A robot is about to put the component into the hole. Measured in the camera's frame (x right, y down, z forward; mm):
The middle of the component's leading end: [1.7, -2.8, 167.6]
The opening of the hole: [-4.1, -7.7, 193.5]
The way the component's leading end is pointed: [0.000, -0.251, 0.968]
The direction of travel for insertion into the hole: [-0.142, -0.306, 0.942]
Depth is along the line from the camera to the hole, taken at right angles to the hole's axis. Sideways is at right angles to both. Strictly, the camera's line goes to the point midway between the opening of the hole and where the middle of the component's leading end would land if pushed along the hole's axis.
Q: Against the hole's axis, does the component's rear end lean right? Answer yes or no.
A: no
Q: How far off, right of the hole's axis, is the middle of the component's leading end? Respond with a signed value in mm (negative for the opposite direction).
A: 3
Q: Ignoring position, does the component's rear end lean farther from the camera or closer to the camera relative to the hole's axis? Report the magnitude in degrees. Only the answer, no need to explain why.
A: closer, 7°
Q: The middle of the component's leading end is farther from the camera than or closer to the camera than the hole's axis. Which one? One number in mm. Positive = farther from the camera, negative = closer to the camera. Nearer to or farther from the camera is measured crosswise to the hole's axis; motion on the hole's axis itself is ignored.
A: -2
